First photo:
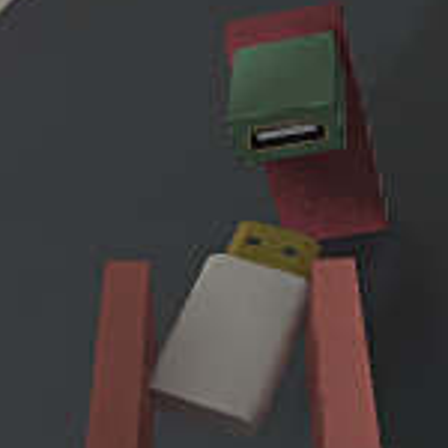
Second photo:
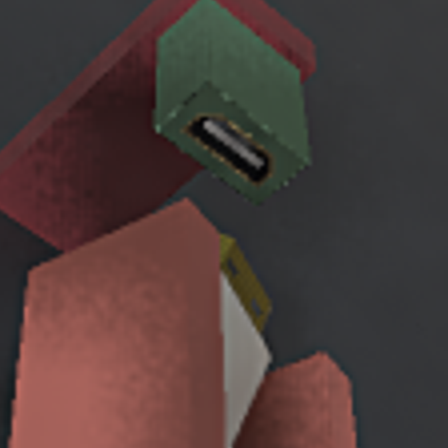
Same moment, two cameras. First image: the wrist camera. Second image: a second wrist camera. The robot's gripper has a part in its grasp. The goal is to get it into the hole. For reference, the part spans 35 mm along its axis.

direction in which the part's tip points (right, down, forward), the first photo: [0.36, -0.68, 0.64]
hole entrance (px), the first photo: [286, 134]
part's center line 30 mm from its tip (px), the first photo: [210, 387]
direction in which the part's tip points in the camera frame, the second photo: [0.29, -0.37, 0.88]
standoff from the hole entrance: 0.028 m
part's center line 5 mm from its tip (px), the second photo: [227, 296]
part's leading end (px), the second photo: [238, 275]
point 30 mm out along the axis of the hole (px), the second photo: [239, 288]

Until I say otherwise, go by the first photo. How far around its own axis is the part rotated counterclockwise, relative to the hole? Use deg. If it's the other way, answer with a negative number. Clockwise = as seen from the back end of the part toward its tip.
-15.0
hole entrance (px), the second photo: [233, 147]
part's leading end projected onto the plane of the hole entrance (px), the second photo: [232, 147]

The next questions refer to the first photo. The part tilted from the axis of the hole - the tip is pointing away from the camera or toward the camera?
toward

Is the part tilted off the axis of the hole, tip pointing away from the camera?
no
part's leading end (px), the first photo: [280, 235]
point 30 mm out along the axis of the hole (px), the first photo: [280, 244]
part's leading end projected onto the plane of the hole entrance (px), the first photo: [286, 134]

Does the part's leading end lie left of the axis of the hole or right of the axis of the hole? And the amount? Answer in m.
0.000 m
